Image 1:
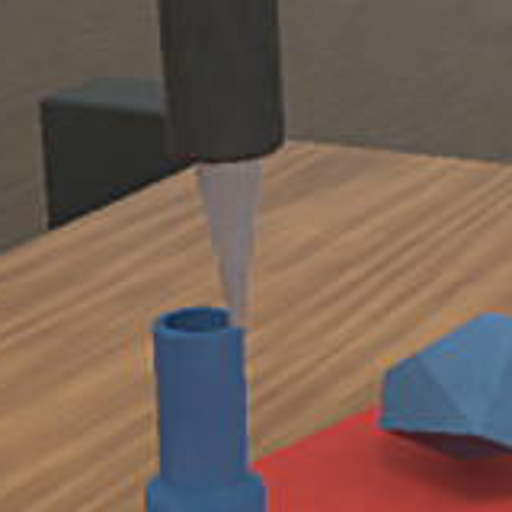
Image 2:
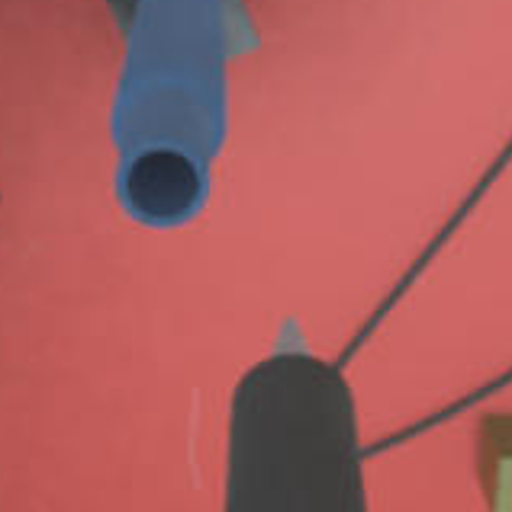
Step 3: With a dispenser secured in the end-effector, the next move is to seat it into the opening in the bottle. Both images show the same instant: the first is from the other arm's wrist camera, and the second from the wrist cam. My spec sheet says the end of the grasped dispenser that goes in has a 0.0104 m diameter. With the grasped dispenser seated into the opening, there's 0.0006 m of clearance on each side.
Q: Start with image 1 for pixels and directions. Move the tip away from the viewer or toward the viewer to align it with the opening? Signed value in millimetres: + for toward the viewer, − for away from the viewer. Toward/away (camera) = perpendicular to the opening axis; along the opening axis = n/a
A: -27.3
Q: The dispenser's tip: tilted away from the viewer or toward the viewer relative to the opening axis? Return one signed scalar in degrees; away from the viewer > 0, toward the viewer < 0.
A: -1.7
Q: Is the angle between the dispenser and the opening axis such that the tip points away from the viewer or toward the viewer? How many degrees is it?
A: toward, 1.7 degrees
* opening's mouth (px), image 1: [197, 320]
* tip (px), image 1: [237, 325]
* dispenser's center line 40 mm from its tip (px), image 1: [221, 56]
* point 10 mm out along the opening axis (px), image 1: [195, 262]
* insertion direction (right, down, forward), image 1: [0.05, 0.90, 0.43]
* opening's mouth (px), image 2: [162, 184]
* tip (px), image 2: [290, 322]
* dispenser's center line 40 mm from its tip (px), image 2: [294, 460]
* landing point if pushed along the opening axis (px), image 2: [287, 298]
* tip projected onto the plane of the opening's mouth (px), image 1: [239, 379]
